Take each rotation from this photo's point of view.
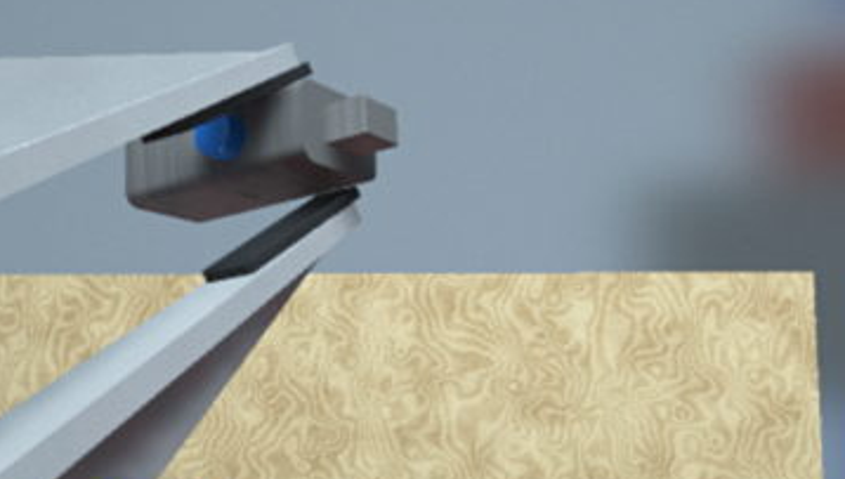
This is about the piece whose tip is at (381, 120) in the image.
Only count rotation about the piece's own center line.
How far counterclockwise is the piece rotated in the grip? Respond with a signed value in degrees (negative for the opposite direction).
-32
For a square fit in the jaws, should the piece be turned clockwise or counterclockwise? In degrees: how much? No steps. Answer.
counterclockwise, 32°
